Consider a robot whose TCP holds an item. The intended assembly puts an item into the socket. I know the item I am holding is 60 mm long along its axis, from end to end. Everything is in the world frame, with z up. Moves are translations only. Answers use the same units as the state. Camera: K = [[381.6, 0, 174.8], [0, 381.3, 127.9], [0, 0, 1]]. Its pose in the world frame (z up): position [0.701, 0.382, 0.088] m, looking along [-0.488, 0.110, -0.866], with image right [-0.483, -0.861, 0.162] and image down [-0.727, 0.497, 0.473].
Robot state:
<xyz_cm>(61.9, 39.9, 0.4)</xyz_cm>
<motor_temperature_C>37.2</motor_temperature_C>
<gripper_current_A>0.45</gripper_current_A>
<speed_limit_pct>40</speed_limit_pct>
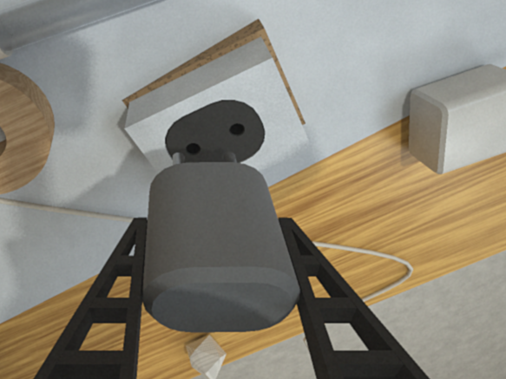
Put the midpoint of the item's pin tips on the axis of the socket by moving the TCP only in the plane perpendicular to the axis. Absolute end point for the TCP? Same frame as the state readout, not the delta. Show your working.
Now at (61.9, 39.9, 0.4)
Move by (-0.1, -0.5, 0.1)
x: 61.9 - 0.1 = 61.8
y: 39.9 - 0.5 = 39.4
z: 0.4 + 0.1 = 0.5
=> (61.8, 39.4, 0.5)

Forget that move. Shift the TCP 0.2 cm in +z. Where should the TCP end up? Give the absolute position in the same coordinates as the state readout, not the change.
(61.9, 39.9, 0.6)
